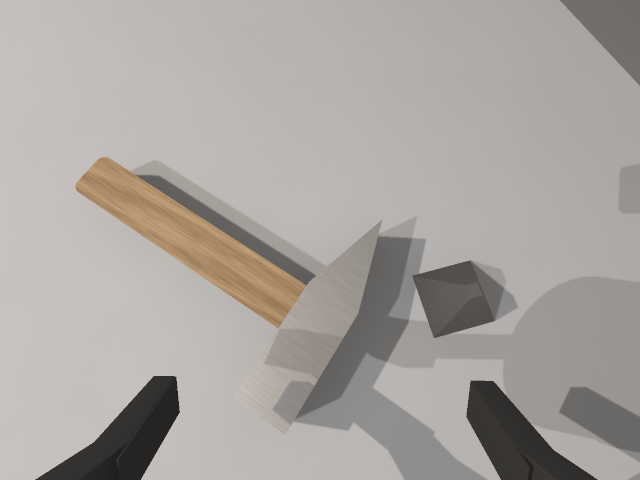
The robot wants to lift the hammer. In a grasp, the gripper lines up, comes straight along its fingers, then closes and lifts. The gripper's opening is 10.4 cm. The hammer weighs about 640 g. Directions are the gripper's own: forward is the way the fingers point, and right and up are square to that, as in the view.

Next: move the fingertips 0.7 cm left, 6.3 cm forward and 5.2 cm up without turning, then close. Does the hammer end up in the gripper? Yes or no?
No

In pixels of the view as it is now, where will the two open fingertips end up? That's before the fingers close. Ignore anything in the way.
(207, 221) and (413, 223)

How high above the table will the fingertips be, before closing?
4.0 cm

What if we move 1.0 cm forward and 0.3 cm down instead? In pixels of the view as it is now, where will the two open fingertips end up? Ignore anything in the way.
(189, 385) and (457, 389)

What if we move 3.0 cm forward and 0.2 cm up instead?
(206, 345) and (440, 349)

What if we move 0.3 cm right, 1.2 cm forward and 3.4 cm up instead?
(192, 291) and (472, 295)
